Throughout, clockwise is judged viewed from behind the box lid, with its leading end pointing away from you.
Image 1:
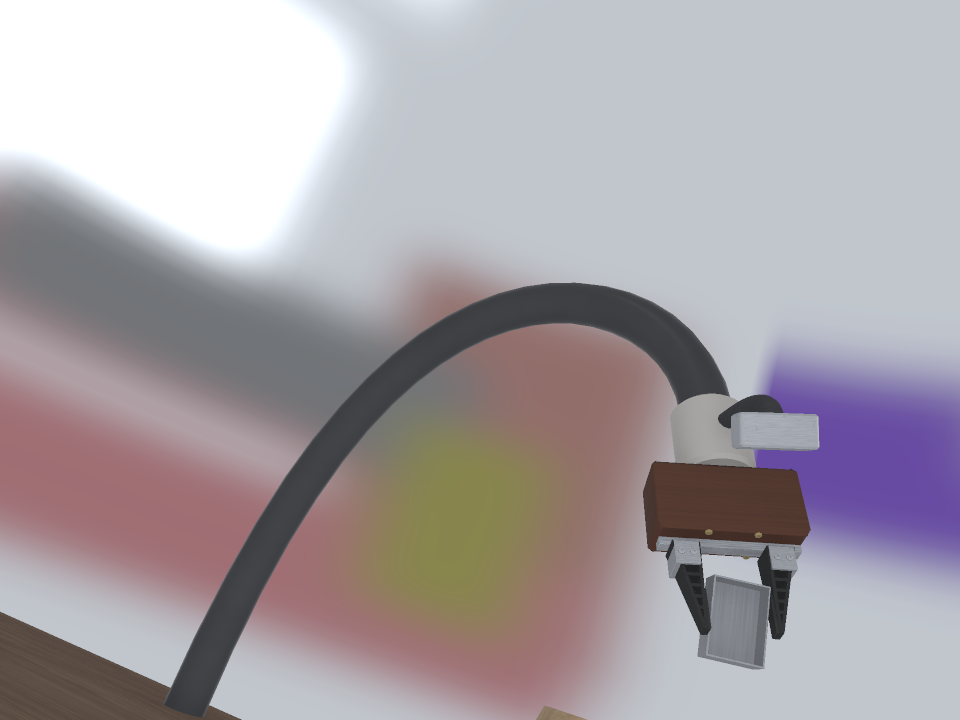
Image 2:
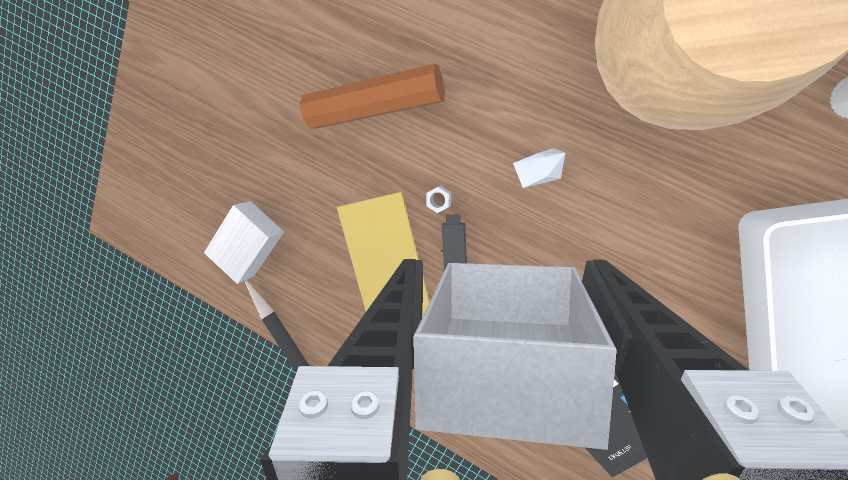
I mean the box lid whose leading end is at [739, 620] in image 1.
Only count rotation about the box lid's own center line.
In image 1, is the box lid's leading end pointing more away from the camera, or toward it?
toward
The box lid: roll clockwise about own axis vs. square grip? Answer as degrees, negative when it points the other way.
-9
